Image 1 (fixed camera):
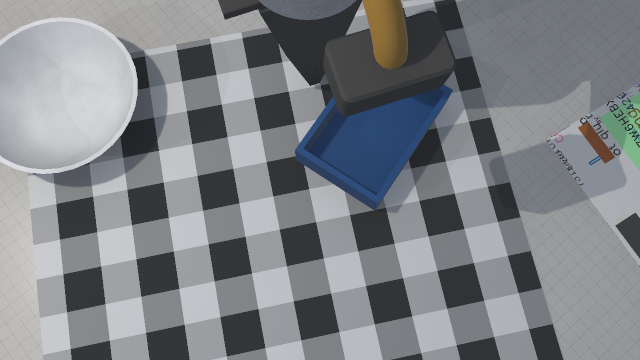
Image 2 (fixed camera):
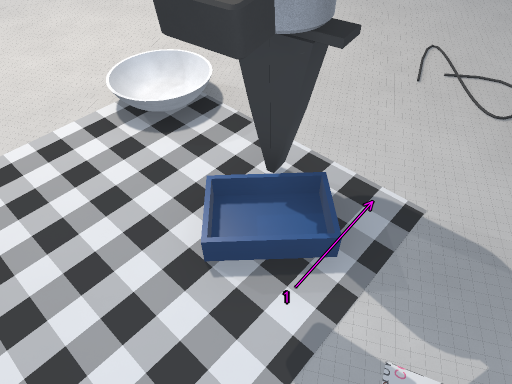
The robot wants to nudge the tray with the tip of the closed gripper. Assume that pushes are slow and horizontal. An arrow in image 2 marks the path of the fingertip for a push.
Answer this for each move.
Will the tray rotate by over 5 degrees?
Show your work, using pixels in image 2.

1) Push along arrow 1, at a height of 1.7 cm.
Center of mass: [268, 217]
Path: [295, 286] to [372, 201]
Looking along the push, its line passes 5.4 cm right of the center of mass.
Pushing on the right turns it counterclockwise.
Answer: Yes
